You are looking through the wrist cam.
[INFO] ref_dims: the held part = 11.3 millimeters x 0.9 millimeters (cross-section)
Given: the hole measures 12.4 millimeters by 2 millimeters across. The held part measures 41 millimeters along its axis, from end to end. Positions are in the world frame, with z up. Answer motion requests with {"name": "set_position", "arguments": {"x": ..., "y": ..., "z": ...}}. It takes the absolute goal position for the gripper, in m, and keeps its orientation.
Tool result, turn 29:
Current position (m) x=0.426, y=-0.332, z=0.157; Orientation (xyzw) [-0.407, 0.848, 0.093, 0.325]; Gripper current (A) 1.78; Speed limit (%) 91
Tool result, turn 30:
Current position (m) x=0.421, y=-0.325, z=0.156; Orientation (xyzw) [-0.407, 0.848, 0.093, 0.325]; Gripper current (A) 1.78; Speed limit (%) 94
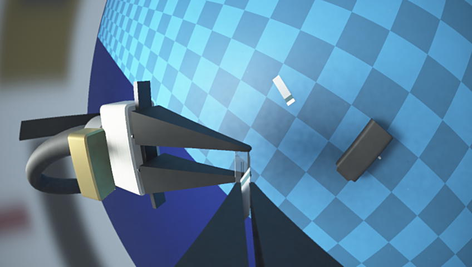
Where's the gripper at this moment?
x=0.421, y=-0.325, z=0.156

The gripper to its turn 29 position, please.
{"name": "set_position", "arguments": {"x": 0.426, "y": -0.332, "z": 0.157}}
